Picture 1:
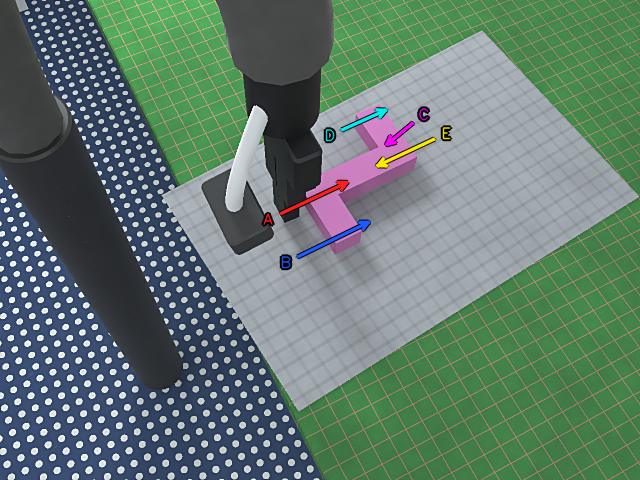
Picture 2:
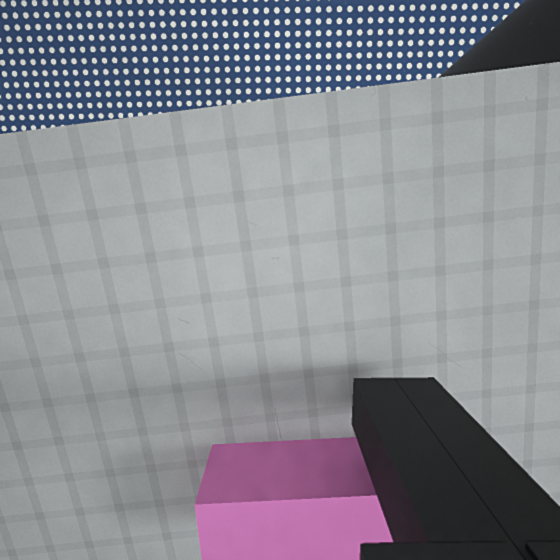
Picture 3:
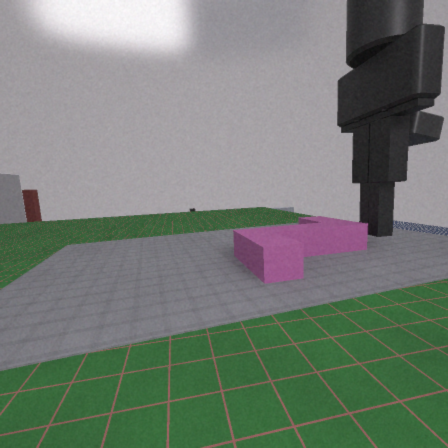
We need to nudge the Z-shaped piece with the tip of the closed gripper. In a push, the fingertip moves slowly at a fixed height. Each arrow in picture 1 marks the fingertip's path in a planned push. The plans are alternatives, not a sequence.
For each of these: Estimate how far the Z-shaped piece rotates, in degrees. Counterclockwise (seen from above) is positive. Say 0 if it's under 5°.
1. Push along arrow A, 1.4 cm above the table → 0
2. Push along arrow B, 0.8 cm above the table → 19
